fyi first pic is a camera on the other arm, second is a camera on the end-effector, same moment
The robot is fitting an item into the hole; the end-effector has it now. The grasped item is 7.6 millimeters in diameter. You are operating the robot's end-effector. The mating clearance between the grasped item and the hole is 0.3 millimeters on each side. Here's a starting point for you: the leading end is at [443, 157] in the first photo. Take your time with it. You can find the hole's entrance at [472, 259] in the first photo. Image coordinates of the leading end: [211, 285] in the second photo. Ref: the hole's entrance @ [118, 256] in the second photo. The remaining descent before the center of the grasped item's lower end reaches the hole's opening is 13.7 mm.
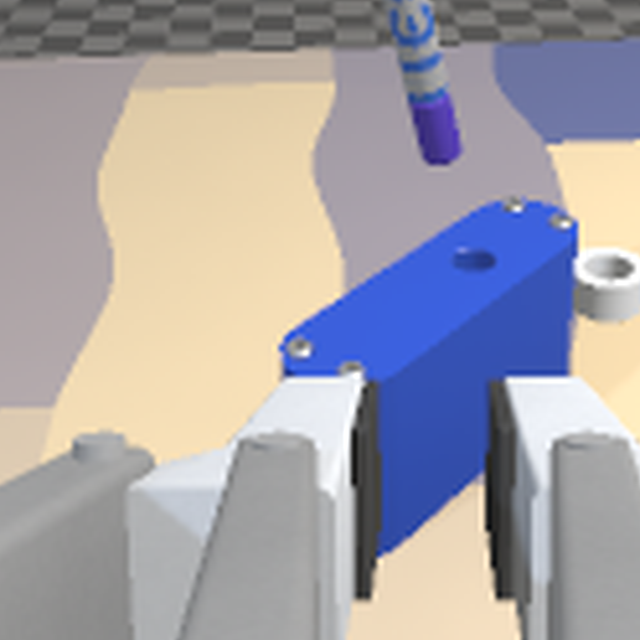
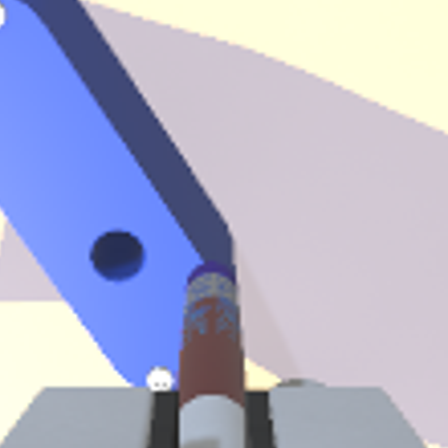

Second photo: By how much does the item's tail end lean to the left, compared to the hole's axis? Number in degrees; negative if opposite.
+1
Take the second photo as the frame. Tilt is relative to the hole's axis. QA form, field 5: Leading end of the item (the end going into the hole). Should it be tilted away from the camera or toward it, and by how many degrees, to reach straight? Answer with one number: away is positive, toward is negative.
-13°
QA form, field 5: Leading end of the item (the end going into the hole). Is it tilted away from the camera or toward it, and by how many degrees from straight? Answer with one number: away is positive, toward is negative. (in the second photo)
13°
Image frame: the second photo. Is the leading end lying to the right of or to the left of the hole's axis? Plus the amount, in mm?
right, 14.3 mm
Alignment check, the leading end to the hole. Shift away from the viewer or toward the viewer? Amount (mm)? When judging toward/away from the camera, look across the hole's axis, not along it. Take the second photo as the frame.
away, 0.9 mm
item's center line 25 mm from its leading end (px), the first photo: [414, 32]
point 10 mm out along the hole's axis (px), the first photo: [474, 209]
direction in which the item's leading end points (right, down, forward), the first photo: [0.20, 0.73, 0.66]
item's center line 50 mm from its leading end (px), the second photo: [211, 344]
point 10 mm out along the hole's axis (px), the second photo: [115, 279]
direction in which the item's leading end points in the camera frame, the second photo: [0.00, -0.22, 0.98]
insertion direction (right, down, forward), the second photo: [-0.01, -0.43, 0.90]
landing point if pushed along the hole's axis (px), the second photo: [210, 253]
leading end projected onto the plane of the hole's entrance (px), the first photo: [442, 223]
